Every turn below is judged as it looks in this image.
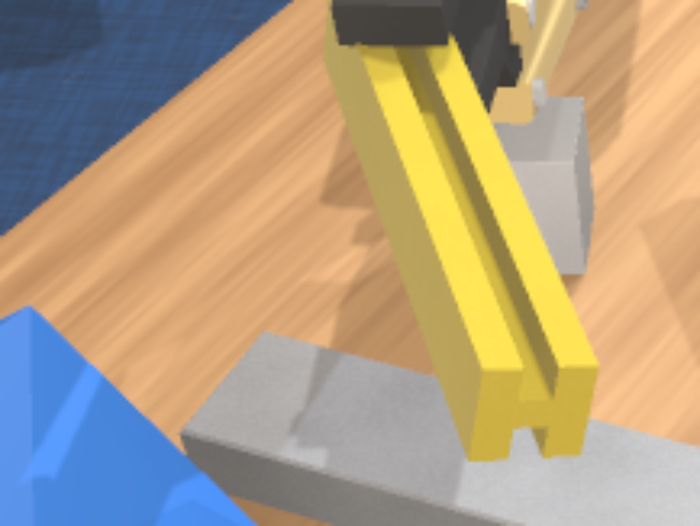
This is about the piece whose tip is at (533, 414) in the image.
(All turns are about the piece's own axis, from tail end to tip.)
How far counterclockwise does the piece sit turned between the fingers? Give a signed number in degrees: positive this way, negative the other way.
-14.3

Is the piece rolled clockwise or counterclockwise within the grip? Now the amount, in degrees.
14.3 degrees clockwise
